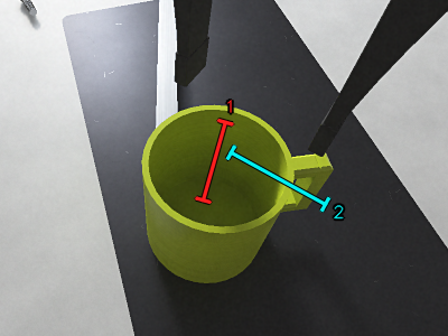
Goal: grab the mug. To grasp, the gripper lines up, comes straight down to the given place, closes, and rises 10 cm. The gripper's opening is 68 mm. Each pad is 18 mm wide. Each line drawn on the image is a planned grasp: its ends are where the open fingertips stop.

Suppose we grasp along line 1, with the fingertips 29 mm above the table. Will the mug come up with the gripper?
Yes.
